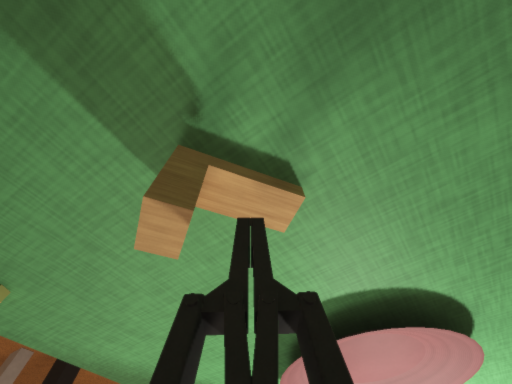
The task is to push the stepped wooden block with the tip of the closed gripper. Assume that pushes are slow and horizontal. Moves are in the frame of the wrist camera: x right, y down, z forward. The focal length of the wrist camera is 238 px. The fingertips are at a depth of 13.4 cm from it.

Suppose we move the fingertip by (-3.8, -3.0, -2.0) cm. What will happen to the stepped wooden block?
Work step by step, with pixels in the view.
The push goes from (250, 228) to (169, 172).
In the view, it goes mostly left.
The center of mass is at (210, 196). Projected to the push's height, it's at (206, 213).
The push's line passes above the center of mass.
Pushing left, above the center of mass, turns it counterclockwise.
Answer: It slides, and turns counterclockwise by about 20° (seen from above).
